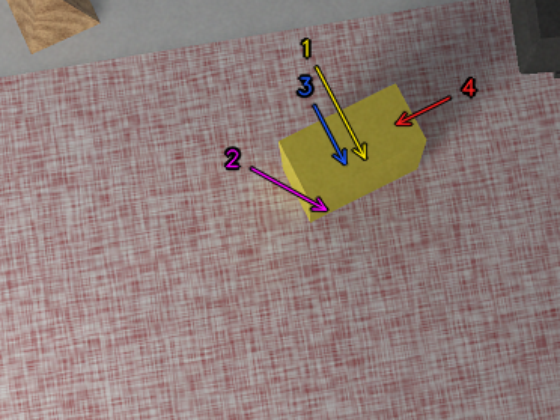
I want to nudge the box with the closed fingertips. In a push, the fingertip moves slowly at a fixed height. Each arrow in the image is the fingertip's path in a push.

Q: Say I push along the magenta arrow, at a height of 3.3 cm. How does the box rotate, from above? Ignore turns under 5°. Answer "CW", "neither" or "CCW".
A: CCW
